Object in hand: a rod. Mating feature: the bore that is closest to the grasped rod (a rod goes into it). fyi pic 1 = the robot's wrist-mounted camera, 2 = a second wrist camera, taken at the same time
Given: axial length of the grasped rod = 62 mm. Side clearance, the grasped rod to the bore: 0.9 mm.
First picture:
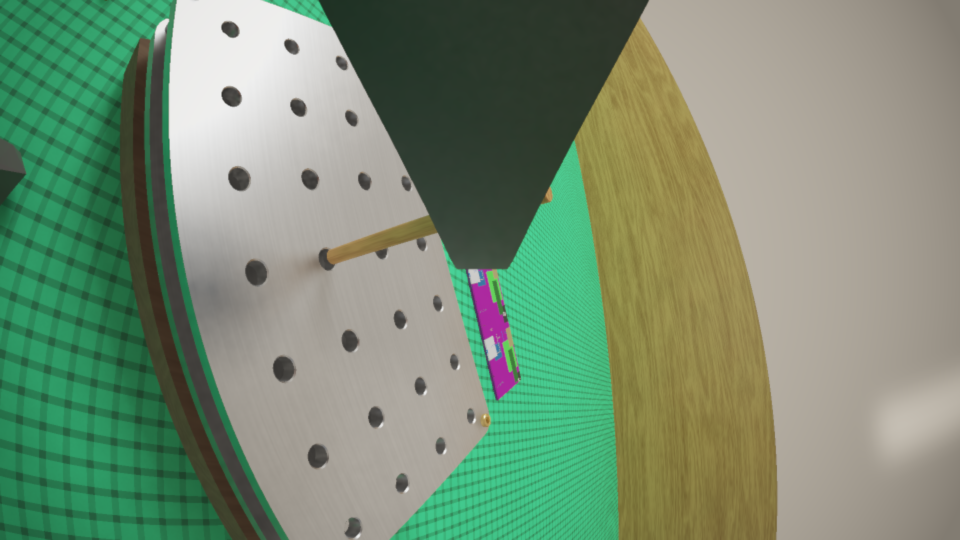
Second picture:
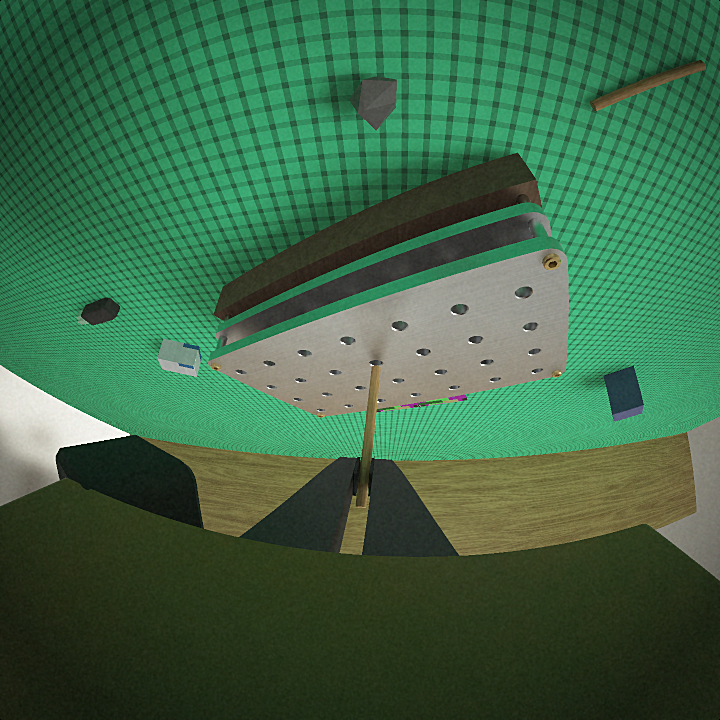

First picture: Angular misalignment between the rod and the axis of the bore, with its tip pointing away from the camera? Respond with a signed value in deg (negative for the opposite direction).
5
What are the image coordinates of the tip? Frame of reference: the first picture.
(332, 256)
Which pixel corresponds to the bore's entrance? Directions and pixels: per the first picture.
(328, 259)
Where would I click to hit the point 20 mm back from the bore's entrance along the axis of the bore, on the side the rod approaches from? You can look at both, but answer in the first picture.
(378, 240)
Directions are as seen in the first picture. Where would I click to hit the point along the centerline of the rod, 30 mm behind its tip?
(411, 230)
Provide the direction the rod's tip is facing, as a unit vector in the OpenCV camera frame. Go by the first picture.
[-0.84, 0.16, 0.51]
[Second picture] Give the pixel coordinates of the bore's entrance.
(376, 363)
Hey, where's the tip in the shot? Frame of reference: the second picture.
(376, 367)
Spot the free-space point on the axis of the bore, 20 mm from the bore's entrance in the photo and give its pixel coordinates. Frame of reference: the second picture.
(375, 404)
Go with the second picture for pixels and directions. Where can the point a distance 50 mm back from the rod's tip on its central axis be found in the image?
(364, 477)
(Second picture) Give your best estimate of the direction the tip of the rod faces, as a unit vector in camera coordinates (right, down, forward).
[0.12, -0.86, 0.49]
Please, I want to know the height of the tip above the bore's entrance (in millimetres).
2.2 mm
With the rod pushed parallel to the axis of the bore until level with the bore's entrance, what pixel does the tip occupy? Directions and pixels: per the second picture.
(376, 363)
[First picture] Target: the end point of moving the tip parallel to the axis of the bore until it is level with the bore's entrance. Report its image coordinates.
(327, 258)
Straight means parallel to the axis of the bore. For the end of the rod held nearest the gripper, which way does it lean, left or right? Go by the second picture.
left
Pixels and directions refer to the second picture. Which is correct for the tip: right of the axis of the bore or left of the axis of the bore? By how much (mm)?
Right, 0.1 mm
